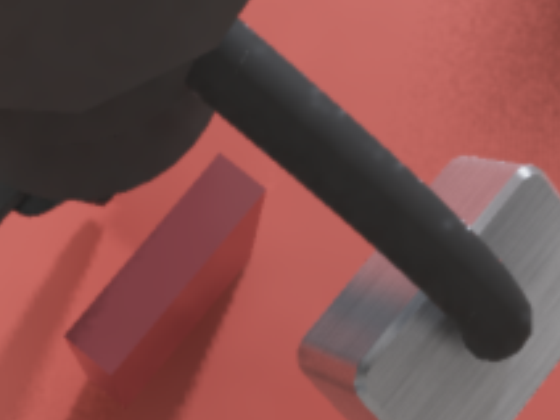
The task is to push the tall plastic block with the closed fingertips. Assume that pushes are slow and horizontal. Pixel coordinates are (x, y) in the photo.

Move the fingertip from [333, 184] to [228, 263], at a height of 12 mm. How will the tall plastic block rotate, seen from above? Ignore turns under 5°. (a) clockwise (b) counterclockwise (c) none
c

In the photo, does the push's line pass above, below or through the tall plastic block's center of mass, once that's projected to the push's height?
Through it

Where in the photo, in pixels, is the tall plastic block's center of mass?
[168, 292]

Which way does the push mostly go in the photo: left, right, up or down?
left
